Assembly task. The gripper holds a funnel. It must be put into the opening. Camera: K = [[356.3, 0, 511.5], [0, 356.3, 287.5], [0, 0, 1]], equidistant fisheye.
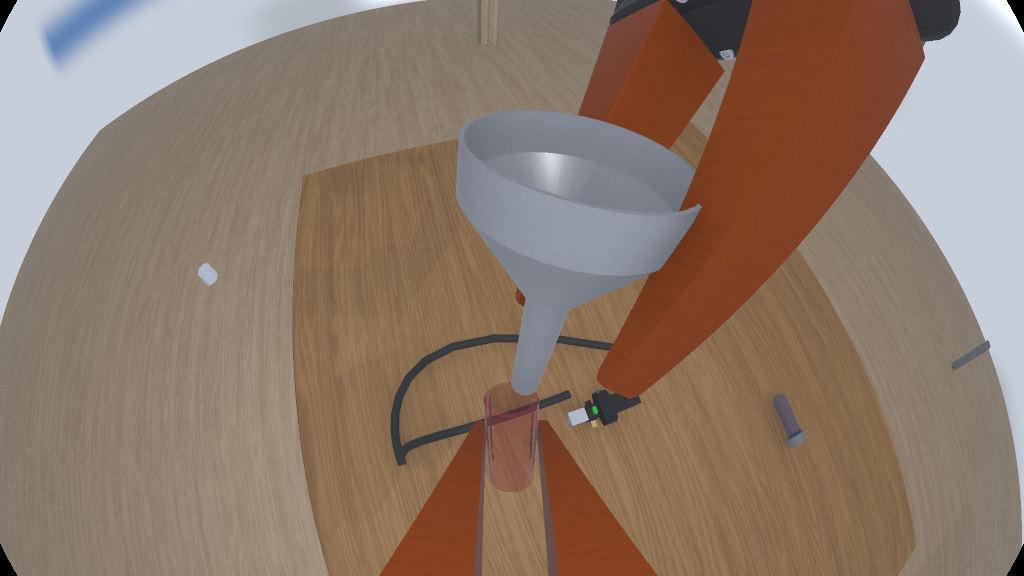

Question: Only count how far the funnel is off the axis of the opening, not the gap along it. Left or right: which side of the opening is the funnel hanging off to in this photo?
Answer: right
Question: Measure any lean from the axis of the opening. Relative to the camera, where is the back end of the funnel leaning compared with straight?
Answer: Toward the camera
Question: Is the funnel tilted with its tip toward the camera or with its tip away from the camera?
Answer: It's tilted 21° with its tip away from the camera.
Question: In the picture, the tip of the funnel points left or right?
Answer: left
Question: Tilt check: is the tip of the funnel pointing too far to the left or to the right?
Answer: left
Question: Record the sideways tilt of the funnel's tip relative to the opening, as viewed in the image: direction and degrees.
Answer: Left, 7°
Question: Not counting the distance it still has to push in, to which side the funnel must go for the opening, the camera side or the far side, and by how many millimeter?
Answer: To the camera side, 1.8 mm.
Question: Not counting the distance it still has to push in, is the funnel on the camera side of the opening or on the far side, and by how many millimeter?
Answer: On the far side, 1.8 mm.
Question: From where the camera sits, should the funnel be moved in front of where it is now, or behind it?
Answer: in front
